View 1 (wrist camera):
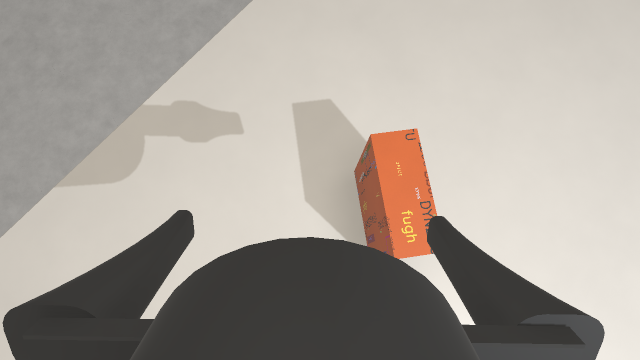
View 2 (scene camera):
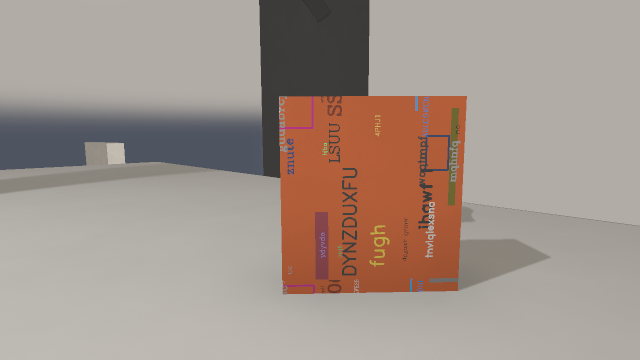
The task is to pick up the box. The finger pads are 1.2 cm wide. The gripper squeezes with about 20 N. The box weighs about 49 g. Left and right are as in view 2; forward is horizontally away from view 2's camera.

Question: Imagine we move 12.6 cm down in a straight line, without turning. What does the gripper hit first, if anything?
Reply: The box
